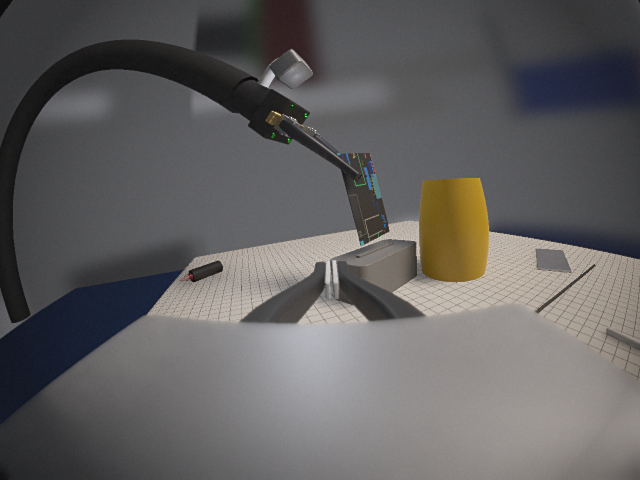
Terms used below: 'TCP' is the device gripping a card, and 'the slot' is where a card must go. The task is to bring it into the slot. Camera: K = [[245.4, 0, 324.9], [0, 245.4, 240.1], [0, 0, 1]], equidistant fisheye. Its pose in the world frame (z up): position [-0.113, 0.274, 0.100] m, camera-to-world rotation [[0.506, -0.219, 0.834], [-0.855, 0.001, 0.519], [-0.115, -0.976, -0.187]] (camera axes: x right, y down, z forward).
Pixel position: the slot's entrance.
(376, 248)
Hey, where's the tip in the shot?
(376, 238)
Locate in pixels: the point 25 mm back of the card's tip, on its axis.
(370, 213)
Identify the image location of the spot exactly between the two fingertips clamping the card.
(362, 178)
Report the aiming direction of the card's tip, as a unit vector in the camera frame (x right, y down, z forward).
[0.26, 0.96, 0.13]
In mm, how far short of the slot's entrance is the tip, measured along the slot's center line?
10.6 mm
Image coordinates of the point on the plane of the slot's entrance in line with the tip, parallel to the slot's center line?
(377, 248)
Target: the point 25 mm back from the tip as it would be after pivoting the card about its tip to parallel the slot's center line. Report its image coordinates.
(374, 213)
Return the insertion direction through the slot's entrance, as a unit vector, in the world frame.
[0.00, 0.00, -1.00]
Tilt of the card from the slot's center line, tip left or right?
Right
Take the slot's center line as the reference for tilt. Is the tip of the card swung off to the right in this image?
Yes.
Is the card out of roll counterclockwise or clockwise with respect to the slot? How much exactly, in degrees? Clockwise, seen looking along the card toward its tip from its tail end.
4° counterclockwise
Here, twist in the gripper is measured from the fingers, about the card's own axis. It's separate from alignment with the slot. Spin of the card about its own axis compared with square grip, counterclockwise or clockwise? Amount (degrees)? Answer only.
25° clockwise
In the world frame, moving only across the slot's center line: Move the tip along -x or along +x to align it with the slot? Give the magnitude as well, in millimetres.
Unclear from this view: somewhere between 0.0 mm and 10.0 mm +x. I'd look again from closer, or from another side.
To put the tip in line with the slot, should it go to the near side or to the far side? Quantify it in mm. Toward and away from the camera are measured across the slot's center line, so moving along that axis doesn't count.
Can't tell exactly from this view: somewhere between 3.0 mm to the near side and 15.0 mm to the far side. A closer look or another angle would help.
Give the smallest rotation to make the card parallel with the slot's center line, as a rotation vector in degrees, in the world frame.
[9, 2, 0]
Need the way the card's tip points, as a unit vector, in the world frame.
[0.03, -0.15, -0.99]
